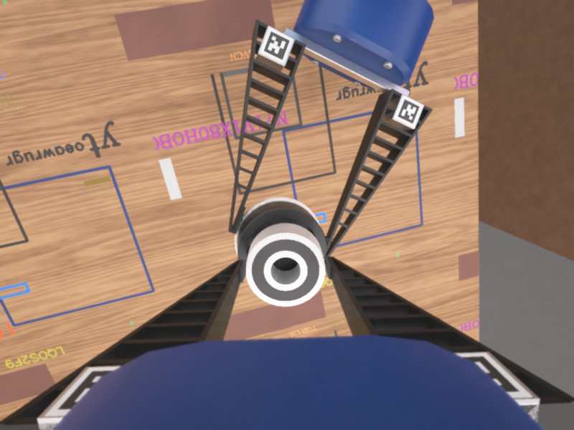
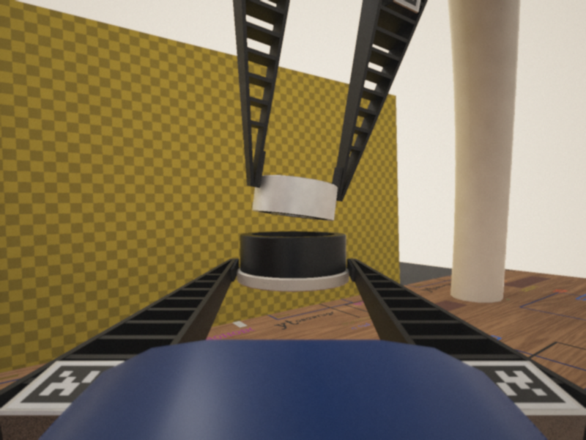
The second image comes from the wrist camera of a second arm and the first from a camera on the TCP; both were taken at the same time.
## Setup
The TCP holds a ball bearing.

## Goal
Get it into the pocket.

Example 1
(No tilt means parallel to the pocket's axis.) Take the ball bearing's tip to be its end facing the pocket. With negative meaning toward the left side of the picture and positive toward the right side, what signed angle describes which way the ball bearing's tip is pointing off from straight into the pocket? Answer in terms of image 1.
+7.2°
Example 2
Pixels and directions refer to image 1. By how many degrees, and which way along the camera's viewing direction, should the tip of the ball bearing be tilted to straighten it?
2.4° toward the camera
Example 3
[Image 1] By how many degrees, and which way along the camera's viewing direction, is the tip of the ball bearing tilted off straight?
2.4° away from the camera
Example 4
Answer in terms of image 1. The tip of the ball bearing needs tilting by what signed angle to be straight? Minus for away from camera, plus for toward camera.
+2.4°
